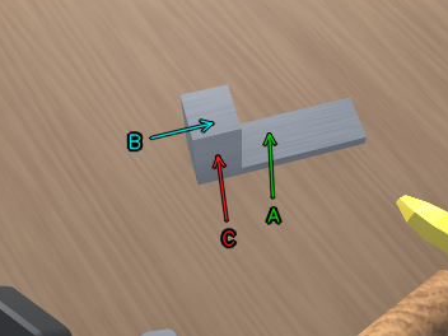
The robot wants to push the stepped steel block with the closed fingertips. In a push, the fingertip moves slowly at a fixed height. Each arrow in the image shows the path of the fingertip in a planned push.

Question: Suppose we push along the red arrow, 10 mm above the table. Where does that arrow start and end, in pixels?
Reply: From [226, 220] to [217, 156]

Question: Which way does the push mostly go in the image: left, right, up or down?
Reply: up

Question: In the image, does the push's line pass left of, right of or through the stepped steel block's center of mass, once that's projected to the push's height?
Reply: Left of it

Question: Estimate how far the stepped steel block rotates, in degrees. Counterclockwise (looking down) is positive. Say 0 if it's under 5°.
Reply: -18
